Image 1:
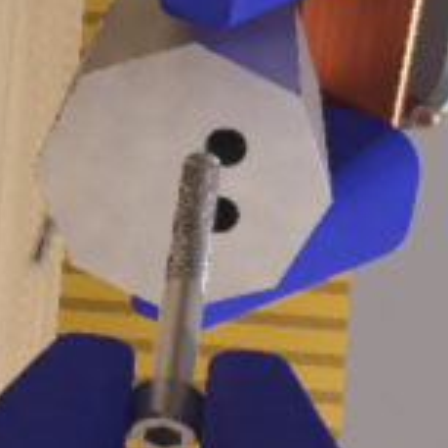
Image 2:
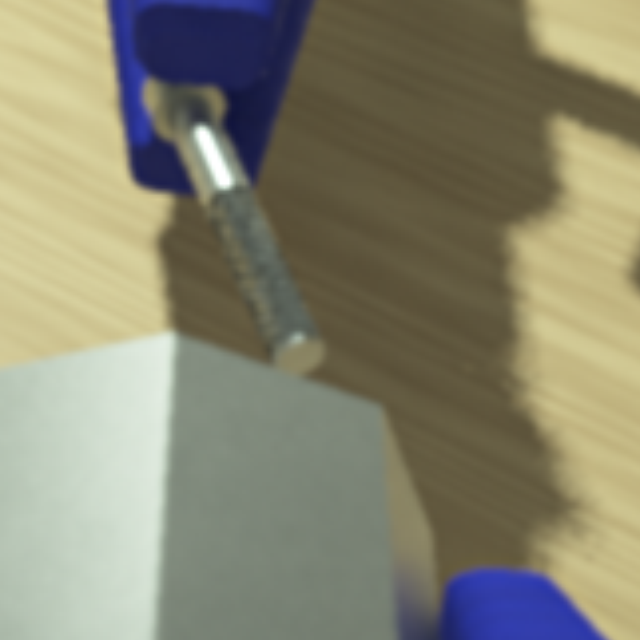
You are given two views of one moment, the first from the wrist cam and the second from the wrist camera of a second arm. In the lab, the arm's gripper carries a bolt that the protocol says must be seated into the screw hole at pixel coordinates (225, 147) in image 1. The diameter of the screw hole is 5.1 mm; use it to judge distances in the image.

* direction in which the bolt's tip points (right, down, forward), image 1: [0.09, -0.69, 0.72]
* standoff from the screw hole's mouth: 12.4 mm
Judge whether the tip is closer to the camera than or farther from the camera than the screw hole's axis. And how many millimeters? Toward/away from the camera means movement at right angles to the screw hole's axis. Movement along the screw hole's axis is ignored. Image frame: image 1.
3.6 mm closer
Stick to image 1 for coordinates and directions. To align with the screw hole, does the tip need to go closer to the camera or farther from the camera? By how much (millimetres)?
3.6 mm farther
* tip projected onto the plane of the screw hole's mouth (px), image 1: (208, 116)
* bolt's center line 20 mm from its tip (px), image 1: (179, 318)
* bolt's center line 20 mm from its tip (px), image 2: (218, 177)
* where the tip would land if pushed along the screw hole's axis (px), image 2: (302, 502)
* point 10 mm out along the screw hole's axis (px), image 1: (222, 187)
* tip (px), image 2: (300, 358)
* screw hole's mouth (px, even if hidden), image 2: (250, 476)
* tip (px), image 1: (201, 164)
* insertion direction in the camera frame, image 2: [-0.03, 0.71, -0.71]
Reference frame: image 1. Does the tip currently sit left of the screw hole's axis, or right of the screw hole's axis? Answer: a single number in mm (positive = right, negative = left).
-2.4
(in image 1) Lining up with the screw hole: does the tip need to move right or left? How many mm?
2.4 mm right
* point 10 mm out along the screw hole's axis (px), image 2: (252, 358)
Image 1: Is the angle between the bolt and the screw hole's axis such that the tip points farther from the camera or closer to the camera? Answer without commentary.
closer
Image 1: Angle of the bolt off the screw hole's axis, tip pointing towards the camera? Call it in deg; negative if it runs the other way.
+18
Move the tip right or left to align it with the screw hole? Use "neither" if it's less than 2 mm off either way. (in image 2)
left
